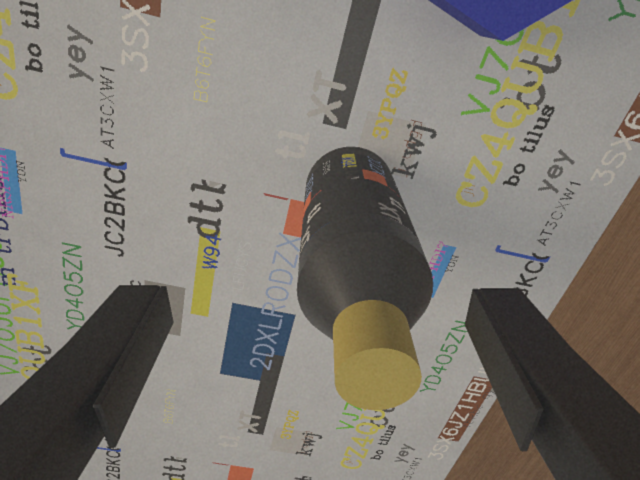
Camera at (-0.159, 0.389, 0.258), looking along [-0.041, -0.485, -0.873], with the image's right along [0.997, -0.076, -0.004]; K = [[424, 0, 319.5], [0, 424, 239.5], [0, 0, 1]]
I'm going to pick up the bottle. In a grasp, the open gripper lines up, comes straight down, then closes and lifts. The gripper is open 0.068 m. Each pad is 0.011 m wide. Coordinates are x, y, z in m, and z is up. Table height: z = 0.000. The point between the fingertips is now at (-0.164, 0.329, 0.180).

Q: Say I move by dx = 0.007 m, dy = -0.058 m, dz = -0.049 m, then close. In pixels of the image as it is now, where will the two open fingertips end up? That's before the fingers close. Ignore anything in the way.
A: (262, 343) and (434, 345)

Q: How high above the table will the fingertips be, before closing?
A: 0.131 m

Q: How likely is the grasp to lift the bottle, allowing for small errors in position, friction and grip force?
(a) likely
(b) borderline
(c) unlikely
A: b

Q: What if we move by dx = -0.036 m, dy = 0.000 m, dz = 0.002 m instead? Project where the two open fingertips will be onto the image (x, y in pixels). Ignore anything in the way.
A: (10, 319) and (309, 322)

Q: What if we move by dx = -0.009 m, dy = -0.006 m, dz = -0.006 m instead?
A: (149, 308) and (422, 310)

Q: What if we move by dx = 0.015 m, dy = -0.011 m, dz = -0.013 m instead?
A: (251, 302) and (506, 305)

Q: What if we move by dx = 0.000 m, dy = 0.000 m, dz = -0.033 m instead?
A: (205, 235) and (434, 237)

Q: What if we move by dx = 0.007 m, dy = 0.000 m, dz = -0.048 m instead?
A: (238, 211) and (446, 213)

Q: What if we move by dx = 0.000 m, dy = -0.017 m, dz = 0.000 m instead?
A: (187, 360) and (461, 362)

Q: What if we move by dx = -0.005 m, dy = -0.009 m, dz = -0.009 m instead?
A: (170, 311) and (434, 314)
